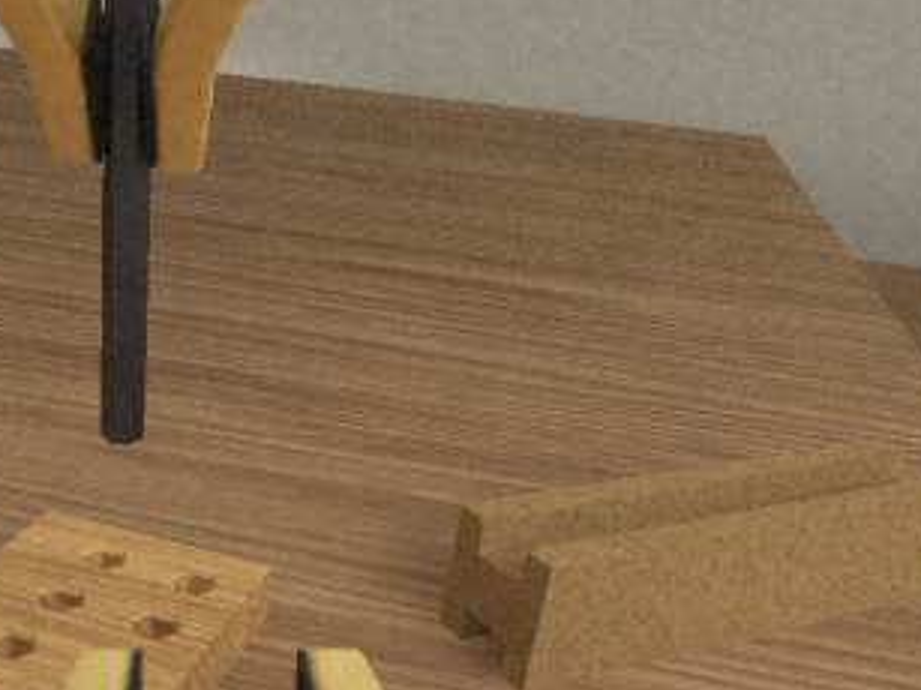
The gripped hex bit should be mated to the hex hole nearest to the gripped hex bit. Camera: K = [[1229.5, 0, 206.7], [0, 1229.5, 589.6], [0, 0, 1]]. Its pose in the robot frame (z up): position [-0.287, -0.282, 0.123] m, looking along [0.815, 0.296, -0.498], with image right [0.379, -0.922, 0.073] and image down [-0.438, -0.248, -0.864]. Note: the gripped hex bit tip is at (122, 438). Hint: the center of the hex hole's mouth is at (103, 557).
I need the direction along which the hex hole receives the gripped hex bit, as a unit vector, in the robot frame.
[0.00, 0.00, -1.00]

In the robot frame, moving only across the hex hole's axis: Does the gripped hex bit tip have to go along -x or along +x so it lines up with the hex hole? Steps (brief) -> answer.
Move right ≈ -2.7 mm, along [0.43, -0.90, 0.00]
Move farther from the camera ≈ -1.3 mm, along [0.90, 0.43, 0.00]
x: -2.7 × 0.43 + -1.3 × 0.9 = -2.3 mm
Answer: -x

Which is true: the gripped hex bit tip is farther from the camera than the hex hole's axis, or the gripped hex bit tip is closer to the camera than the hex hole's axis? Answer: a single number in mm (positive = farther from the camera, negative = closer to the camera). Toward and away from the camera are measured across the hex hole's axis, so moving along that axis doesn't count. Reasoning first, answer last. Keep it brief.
Tip at (122, 438), hex hole at (103, 557)
Gap along the axis ≈ 23.8 mm
Pushed straight in, it lands at (117, 554)
Its miss has a component of 3.2 px farther from the camera
Scale that way ≈ 2.53 px/mm
Offset = 3.2 / 2.53 = 1.3 mm
Answer: 1.3

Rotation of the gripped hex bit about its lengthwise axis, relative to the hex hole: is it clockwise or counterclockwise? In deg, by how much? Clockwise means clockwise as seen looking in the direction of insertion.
Hard to tell from this view: somewhere between 2° counterclockwise and 35° counterclockwise. A closer look or another angle would help.

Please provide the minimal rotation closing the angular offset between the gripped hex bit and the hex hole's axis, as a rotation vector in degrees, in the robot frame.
[1, 0, 0]

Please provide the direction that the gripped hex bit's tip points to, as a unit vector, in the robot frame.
[0.00, -0.02, -1.00]

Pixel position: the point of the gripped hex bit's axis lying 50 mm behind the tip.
(127, 147)

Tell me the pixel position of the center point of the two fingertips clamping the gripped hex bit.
(130, 133)

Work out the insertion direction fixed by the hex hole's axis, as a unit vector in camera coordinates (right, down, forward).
[-0.07, 0.86, 0.50]

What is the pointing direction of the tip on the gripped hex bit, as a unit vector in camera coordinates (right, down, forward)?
[-0.05, 0.87, 0.49]
